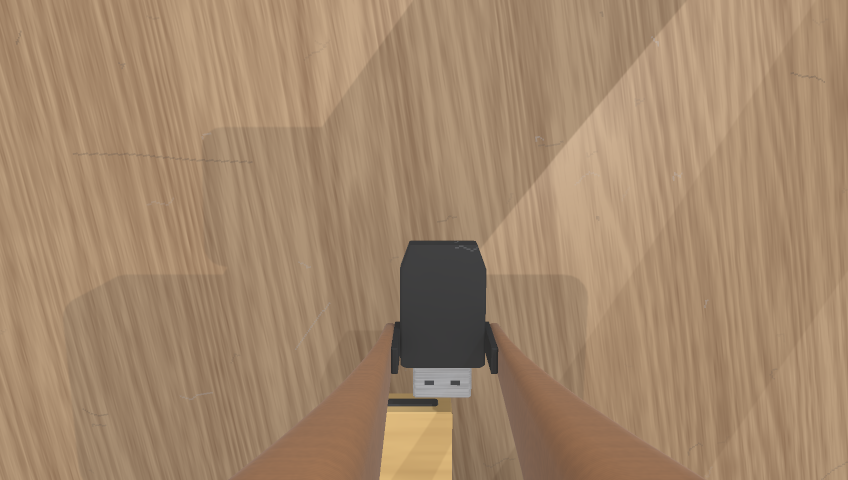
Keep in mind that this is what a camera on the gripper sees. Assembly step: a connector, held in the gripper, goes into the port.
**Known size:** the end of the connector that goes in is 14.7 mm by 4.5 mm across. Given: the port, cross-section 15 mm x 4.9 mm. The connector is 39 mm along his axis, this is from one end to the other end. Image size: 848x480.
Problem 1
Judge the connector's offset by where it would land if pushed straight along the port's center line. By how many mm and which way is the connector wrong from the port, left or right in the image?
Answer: 8.4 mm right

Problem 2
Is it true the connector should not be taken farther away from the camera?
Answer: No

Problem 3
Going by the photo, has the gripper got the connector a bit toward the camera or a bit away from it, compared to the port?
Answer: A bit toward the camera, 2.4 mm.

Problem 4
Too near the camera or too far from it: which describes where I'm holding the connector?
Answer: Too near the camera.
